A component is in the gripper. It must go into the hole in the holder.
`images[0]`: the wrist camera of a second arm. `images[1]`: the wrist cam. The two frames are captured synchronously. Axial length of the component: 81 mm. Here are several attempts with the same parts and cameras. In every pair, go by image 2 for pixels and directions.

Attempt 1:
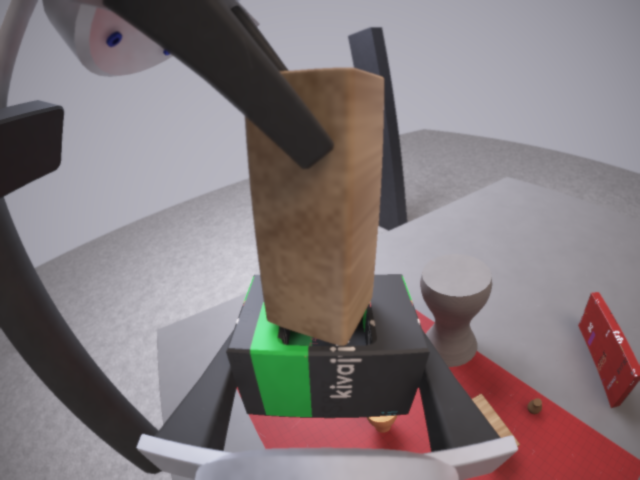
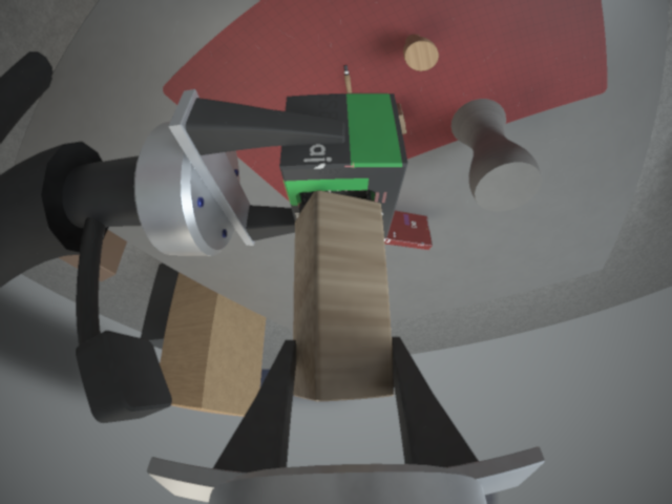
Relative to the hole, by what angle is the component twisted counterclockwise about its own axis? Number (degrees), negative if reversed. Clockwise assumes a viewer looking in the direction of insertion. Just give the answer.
-24

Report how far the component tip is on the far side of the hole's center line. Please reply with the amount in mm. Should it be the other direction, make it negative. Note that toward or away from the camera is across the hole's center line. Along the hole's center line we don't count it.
-2.1

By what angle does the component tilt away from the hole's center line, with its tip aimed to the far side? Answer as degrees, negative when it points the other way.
0

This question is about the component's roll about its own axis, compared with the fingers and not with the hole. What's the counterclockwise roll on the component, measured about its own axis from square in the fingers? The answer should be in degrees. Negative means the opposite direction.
-24

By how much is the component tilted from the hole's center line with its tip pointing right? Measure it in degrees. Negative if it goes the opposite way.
0
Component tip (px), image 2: [336, 212]
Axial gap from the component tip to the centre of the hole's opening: 2.3 mm

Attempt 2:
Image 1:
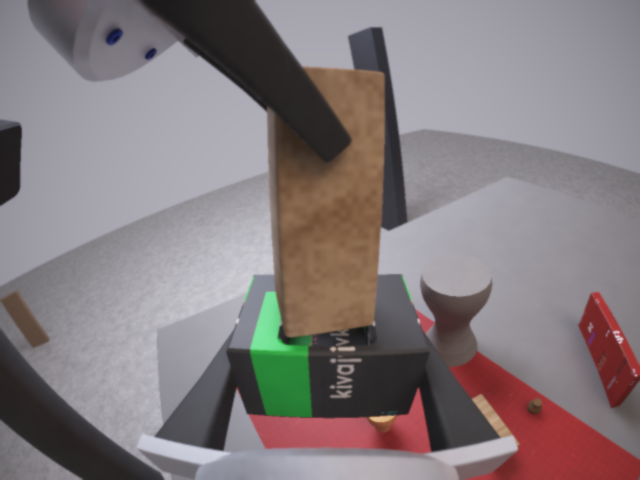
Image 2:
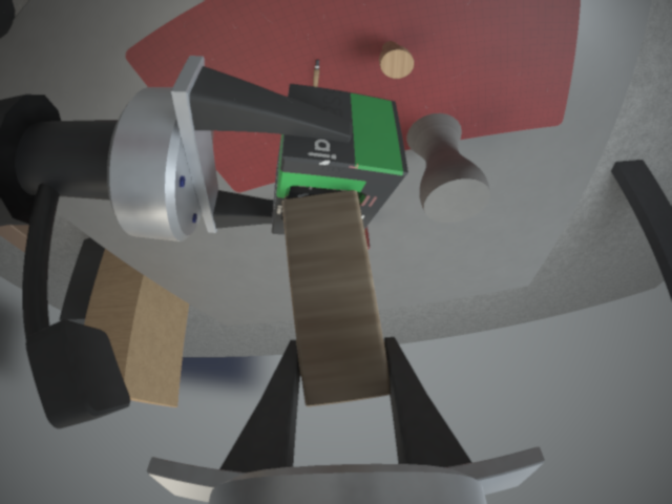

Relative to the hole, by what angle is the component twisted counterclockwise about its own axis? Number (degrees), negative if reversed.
15

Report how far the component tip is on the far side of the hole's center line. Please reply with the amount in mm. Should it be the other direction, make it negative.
-2.4

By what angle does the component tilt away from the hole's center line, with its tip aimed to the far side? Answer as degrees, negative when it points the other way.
-2

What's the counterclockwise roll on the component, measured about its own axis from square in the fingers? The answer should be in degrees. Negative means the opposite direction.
0

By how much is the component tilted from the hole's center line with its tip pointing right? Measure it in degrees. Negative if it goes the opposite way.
-7
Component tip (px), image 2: [321, 210]
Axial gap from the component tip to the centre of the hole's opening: 2.5 mm
